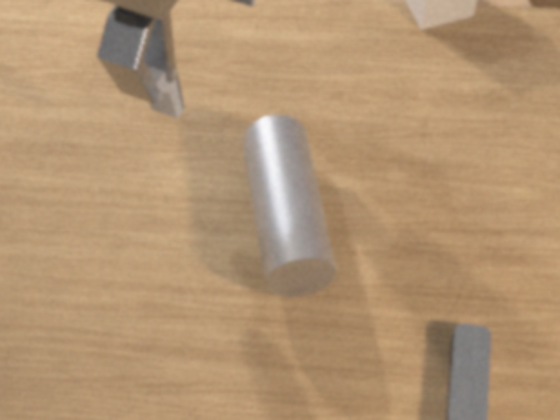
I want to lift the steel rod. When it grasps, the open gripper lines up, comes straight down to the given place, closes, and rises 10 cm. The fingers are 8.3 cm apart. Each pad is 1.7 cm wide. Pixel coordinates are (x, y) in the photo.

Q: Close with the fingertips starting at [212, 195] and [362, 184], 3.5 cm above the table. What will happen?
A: It slips out of the fingers as they lift.
